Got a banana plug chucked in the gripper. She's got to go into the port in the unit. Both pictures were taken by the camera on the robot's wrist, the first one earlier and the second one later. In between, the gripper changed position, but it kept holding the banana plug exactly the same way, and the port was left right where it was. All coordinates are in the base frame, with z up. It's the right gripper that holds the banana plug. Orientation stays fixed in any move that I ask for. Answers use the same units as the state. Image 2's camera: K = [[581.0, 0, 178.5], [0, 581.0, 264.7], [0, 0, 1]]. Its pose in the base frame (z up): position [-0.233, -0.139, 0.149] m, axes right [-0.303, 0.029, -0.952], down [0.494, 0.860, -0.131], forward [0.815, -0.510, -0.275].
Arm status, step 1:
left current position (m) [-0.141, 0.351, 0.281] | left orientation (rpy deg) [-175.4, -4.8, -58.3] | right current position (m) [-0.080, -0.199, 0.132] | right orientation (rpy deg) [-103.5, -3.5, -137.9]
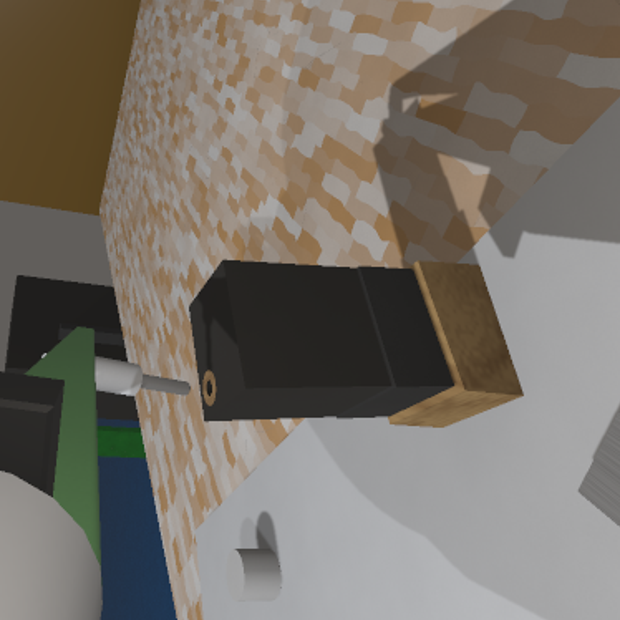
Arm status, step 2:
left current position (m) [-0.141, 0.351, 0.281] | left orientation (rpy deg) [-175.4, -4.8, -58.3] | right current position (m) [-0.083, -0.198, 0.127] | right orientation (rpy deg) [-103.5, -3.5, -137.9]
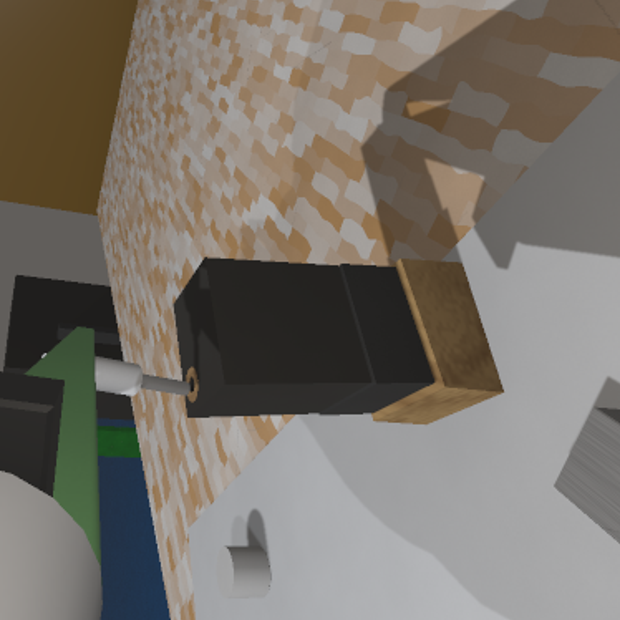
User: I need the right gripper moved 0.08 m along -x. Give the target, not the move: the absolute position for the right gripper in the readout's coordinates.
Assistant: [-0.163, -0.198, 0.127]
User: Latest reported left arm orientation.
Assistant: [-175.4, -4.8, -58.3]
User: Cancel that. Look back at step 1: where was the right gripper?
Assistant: [-0.080, -0.199, 0.132]
